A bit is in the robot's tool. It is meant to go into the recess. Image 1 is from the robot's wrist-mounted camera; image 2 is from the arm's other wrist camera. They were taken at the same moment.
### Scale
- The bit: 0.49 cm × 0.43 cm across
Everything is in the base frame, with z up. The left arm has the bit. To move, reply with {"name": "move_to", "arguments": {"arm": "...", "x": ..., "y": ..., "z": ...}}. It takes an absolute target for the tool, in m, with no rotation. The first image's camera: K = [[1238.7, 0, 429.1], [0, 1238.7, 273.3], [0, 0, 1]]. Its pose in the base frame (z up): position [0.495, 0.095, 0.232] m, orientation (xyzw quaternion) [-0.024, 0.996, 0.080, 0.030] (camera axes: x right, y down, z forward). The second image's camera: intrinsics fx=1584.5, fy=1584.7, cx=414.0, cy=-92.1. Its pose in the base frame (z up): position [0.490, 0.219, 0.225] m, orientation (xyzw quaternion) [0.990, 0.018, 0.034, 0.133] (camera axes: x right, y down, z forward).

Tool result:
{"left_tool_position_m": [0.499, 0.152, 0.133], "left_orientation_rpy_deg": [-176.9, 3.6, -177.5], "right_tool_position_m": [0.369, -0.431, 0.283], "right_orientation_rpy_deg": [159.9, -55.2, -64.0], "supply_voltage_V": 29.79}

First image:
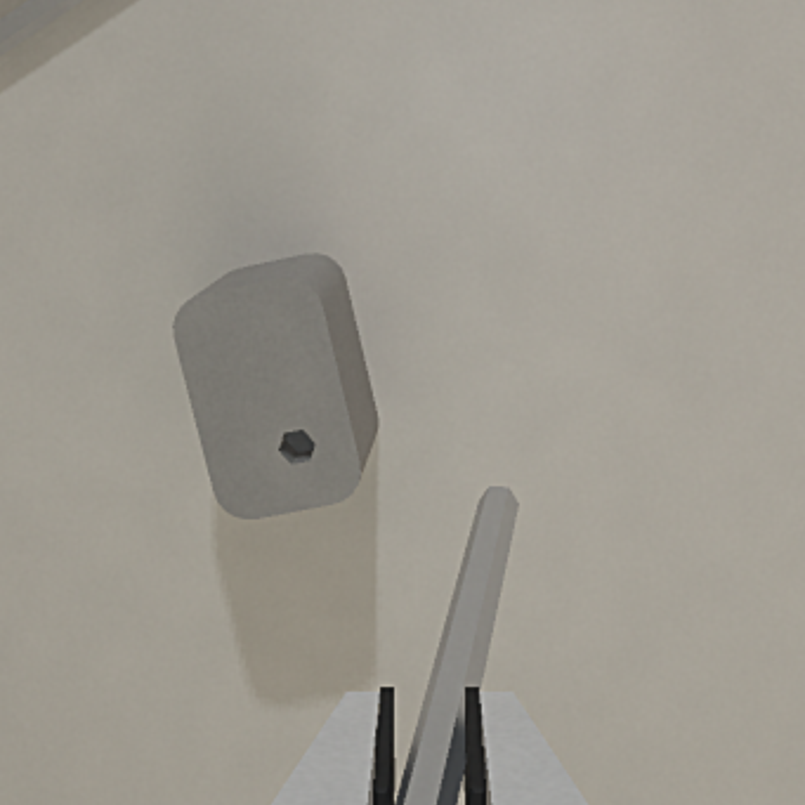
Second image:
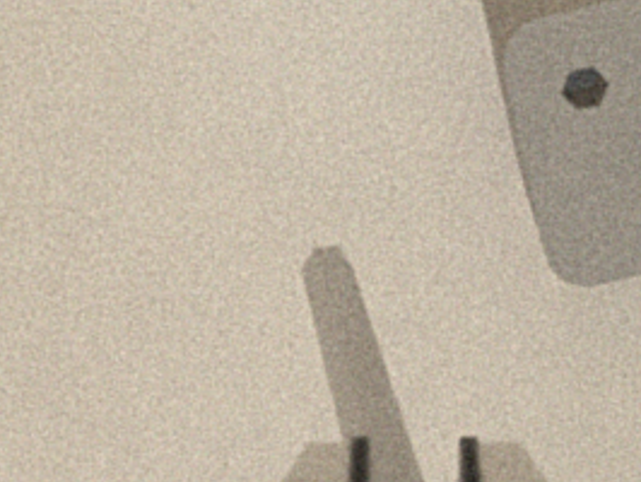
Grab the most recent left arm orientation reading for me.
[-176.9, 3.6, -177.5]
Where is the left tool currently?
[0.499, 0.152, 0.133]
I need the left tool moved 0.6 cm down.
{"name": "move_to", "arguments": {"arm": "left", "x": 0.499, "y": 0.152, "z": 0.127}}
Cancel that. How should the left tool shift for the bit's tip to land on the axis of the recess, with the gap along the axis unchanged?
{"name": "move_to", "arguments": {"arm": "left", "x": 0.529, "y": 0.157, "z": 0.133}}
